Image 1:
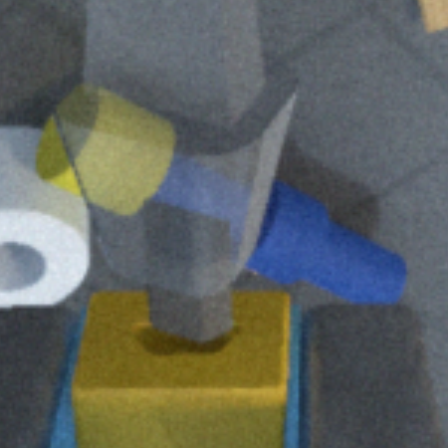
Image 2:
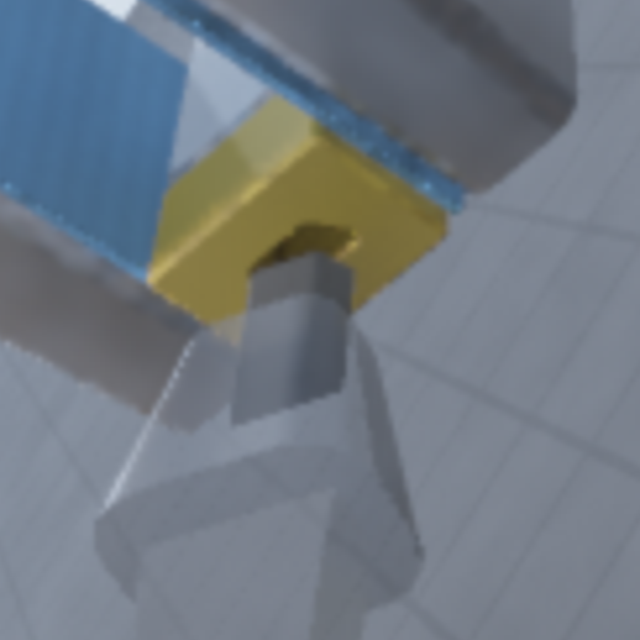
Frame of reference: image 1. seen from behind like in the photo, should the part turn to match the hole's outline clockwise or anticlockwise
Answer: anticlockwise

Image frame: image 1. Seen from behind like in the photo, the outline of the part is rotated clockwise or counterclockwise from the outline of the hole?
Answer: clockwise

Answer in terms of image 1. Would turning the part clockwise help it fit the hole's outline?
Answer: No.
